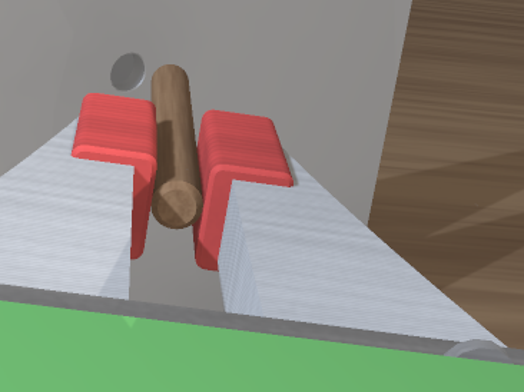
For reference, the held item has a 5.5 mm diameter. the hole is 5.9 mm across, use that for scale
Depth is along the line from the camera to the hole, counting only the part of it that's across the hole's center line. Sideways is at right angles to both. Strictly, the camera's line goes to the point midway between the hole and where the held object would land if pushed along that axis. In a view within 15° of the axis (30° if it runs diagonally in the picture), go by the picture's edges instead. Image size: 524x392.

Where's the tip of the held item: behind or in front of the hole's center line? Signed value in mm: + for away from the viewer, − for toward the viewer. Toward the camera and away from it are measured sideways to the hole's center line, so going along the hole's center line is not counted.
2.8

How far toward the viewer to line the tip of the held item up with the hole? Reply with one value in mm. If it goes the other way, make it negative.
2.8

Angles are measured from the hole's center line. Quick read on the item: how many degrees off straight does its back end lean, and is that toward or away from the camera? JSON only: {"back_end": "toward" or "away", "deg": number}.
{"back_end": "toward", "deg": 31}

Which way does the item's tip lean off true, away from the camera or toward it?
Away

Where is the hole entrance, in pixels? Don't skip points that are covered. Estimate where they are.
[128, 72]

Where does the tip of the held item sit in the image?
[169, 81]

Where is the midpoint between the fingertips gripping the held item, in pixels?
[173, 151]

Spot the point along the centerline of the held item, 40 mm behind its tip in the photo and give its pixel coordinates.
[175, 175]

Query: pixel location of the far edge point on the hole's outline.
[141, 80]

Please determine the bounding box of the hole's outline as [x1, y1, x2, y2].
[111, 53, 145, 91]

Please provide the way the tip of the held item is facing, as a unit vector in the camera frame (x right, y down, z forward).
[-0.04, -0.34, 0.94]

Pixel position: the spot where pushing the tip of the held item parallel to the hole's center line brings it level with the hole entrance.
[148, 68]

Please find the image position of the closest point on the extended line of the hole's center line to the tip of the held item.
[149, 85]

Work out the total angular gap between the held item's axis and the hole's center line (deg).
33 degrees
